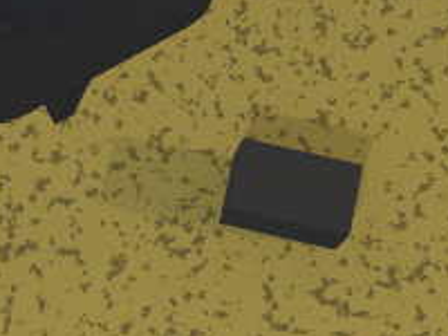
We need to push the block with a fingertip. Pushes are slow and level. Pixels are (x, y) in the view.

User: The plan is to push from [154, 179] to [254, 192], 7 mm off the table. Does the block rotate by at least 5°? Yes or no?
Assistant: No
